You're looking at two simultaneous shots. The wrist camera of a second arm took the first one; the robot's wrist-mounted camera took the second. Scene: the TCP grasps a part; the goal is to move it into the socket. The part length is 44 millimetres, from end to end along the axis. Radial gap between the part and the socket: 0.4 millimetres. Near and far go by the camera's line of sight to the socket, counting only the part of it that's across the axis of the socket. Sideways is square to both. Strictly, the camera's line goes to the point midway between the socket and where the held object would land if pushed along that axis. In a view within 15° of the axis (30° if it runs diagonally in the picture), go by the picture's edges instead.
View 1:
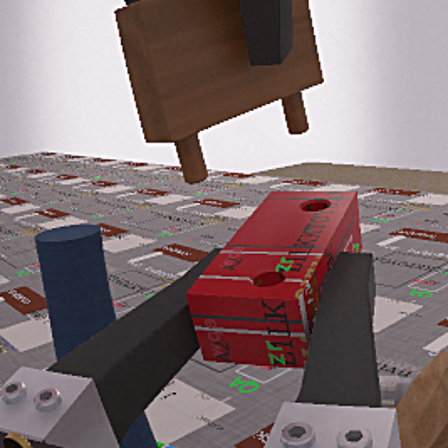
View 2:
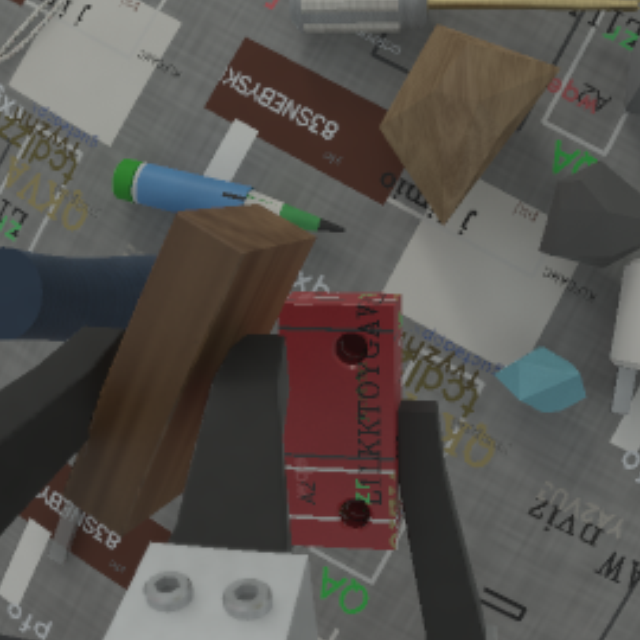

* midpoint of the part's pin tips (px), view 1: (251, 154)
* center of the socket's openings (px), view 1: (294, 236)
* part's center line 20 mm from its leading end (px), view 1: (233, 79)
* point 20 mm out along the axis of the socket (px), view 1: (283, 152)
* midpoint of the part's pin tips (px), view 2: (253, 335)
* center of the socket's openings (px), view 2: (352, 434)
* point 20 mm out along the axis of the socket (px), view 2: (337, 466)
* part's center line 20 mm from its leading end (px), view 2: (210, 354)
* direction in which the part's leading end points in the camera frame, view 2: [0.15, -0.04, 0.99]
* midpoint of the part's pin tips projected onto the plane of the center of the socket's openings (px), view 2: (267, 324)
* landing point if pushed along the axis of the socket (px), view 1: (257, 197)

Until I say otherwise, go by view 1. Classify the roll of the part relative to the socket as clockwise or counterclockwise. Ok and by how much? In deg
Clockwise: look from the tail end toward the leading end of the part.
clockwise, 27 degrees

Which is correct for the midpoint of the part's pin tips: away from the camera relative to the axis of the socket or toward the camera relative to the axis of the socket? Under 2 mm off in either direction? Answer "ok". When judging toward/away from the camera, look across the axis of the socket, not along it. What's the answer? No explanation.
away

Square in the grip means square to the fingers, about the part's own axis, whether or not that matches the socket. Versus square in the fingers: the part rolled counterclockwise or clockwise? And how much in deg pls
clockwise, 27 degrees

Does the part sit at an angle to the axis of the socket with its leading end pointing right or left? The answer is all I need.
right

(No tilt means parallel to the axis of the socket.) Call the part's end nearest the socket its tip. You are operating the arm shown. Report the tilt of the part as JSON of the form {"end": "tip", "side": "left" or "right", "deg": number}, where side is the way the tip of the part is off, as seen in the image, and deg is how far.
{"end": "tip", "side": "right", "deg": 7}

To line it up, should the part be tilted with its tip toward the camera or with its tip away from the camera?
Tilt it 4° with its tip away from the camera.

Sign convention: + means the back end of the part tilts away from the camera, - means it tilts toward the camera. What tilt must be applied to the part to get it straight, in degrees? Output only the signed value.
-4

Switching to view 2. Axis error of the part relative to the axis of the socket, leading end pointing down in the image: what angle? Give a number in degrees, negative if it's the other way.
1
